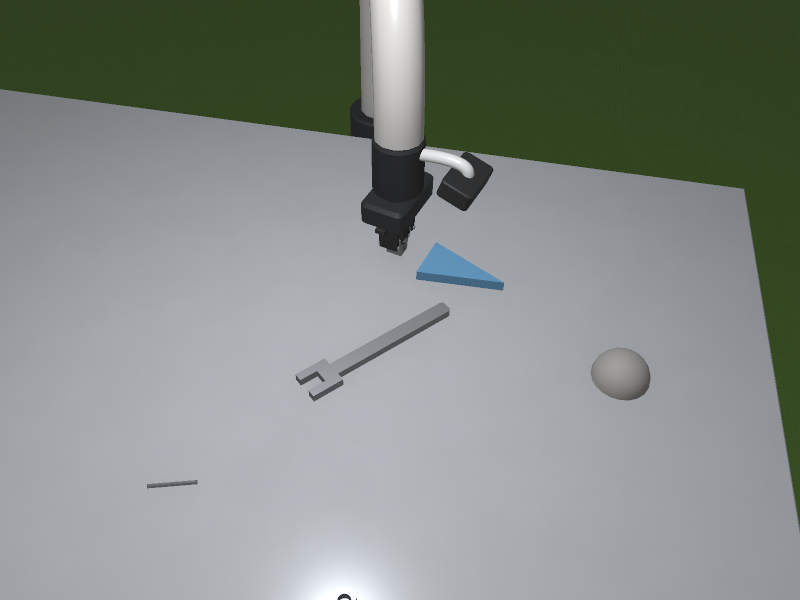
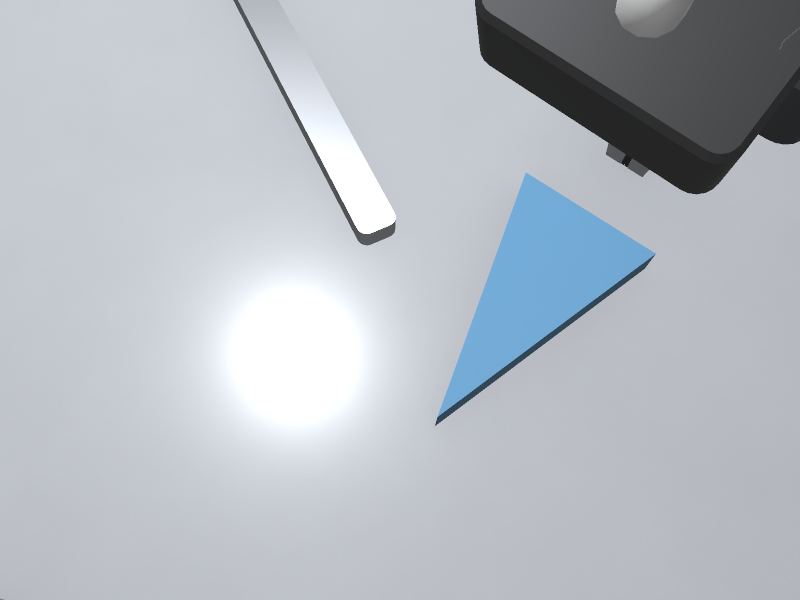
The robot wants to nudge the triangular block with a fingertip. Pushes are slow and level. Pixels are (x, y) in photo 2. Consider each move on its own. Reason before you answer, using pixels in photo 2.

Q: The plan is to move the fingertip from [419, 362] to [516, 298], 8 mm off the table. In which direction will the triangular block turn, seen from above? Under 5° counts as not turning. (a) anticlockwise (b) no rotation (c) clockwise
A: Center of mass: [539, 282]
Looking along the push, its line passes 1 mm right of the center of mass.
The fingertip meets that side 55° from head-on, so it slides along it, and the force ends up right of the center of mass.
That turns it counterclockwise.
Answer: a

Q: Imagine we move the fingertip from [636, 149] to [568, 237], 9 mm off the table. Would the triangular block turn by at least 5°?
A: Center of mass: [539, 282]
Looking along the push, its line passes 2 mm right of the center of mass.
That leaves almost no lever to turn it.
Answer: No

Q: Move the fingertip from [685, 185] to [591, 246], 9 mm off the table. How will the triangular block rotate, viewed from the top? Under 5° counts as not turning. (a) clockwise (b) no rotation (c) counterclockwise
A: Center of mass: [539, 282]
The line of the push goes through the center of mass.
That leaves almost no lever to turn it.
Answer: b

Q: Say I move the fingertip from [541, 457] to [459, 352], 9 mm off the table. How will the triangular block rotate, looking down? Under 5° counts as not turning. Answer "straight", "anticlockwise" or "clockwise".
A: Center of mass: [539, 282]
Looking along the push, its line passes 43 mm left of the center of mass.
Pushing on the left turns it clockwise.
Answer: clockwise

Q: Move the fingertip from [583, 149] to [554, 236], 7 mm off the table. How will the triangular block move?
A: Center of mass: [539, 282]
The line of the push goes through the center of mass.
That leaves almost no lever to turn it.
Answer: It slides along with almost no turn.

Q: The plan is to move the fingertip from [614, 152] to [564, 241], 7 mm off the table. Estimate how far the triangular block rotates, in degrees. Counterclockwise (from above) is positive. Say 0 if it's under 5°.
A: Center of mass: [539, 282]
Looking along the push, its line passes 1 mm left of the center of mass.
That leaves almost no lever to turn it.
Answer: 0

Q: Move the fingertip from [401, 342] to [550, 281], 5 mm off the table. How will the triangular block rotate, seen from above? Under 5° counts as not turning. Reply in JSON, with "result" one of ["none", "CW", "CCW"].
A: Center of mass: [539, 282]
Looking along the push, its line passes 1 mm right of the center of mass.
The fingertip meets that side 44° from head-on, so it slides along it, and the force ends up right of the center of mass.
That turns it counterclockwise.
Answer: {"result": "CCW"}

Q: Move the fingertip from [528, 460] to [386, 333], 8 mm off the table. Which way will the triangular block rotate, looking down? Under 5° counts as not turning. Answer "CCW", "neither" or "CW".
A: Center of mass: [539, 282]
Looking along the push, its line passes 56 mm left of the center of mass.
Pushing on the left turns it clockwise.
Answer: CW
